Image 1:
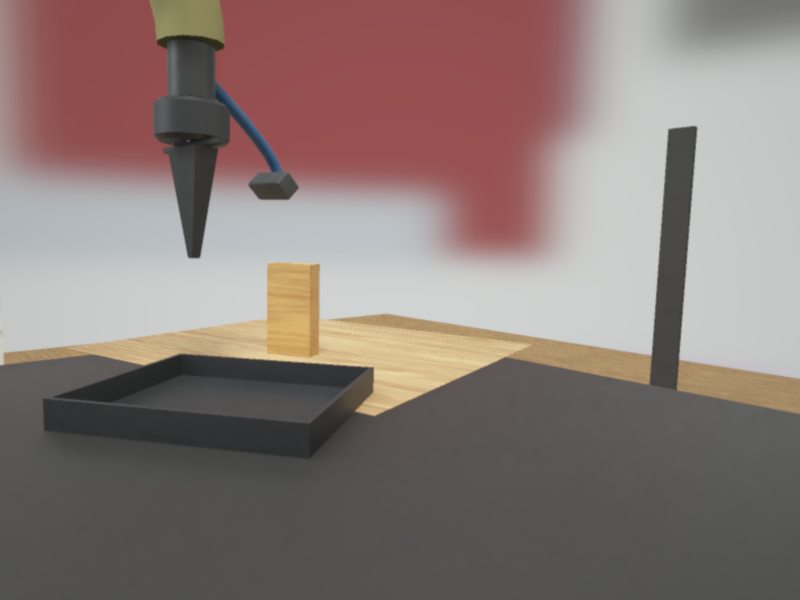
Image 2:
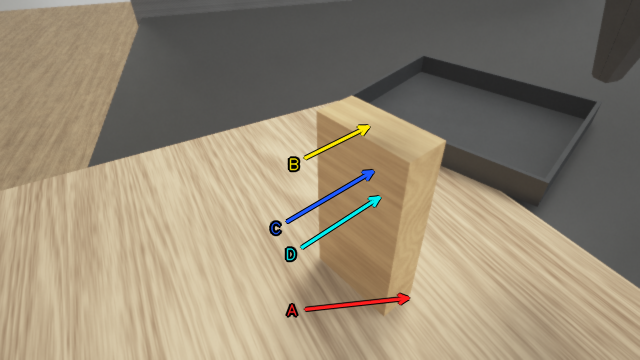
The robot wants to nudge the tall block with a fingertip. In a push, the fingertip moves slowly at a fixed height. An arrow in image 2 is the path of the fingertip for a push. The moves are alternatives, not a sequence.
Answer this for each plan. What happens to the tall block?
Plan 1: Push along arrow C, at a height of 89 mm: It starts to tip over.
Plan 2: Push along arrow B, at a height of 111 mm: It starts to tip over.
